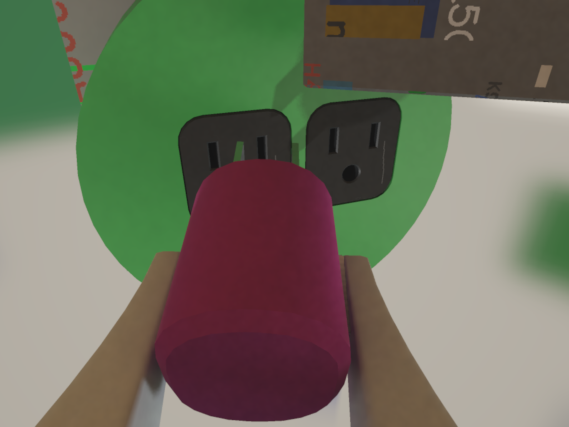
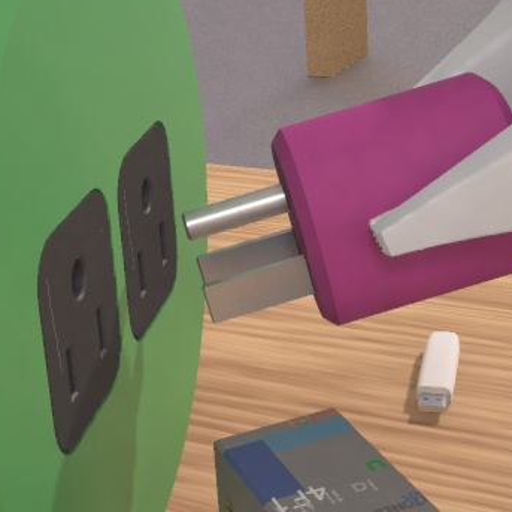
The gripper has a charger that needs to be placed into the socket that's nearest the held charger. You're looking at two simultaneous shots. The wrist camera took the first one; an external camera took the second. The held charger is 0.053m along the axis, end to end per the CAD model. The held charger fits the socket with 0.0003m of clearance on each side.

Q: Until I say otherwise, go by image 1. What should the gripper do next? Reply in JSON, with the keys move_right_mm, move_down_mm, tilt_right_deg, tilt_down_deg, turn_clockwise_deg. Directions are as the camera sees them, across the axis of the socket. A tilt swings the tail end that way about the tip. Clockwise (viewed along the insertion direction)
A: {"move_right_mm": -5.4, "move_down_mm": 3.2, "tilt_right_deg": 18, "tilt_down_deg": -12, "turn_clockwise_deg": 0}
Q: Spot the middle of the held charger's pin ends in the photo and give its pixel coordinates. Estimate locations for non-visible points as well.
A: [268, 170]
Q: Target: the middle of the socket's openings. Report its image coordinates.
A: [239, 171]
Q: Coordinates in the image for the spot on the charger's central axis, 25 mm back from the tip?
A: [263, 244]
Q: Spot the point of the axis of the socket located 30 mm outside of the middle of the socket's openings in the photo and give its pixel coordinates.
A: [271, 229]
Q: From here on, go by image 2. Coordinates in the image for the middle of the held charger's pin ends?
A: [195, 260]
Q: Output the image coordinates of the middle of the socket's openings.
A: [150, 228]
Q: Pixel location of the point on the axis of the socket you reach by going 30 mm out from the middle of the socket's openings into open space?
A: [330, 232]
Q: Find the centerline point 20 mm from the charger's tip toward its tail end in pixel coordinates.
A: [314, 224]
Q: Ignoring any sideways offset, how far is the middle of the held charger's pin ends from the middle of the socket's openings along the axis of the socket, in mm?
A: 8.8 mm
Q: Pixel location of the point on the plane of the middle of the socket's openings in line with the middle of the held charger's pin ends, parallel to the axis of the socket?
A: [142, 259]
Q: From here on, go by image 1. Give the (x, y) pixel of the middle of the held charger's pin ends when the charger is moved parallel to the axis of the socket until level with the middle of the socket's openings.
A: [258, 157]
